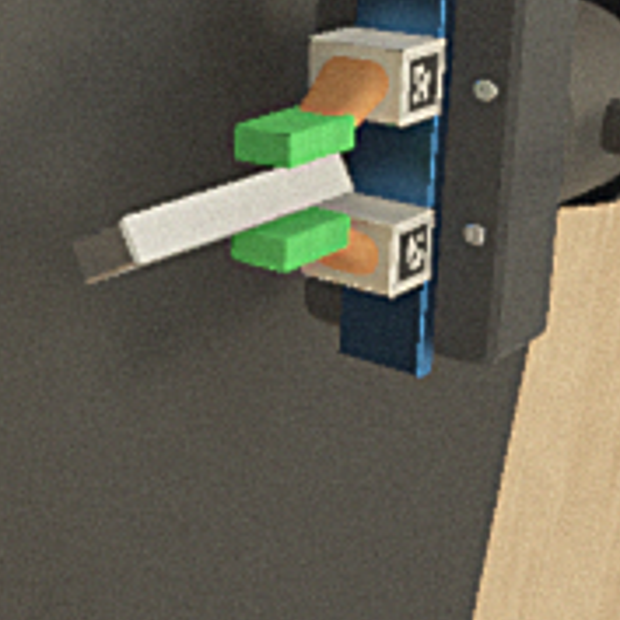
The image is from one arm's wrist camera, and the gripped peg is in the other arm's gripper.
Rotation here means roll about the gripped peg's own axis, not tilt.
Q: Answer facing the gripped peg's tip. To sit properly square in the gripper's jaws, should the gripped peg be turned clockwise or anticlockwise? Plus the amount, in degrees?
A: 29.3° clockwise
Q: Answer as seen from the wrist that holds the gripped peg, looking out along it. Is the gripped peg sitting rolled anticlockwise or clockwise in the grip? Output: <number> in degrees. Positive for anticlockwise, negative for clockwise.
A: -29.3
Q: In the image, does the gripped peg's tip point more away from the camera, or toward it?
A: toward
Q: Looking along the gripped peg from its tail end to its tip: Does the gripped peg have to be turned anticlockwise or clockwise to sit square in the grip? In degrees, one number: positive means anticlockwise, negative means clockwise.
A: +29.3
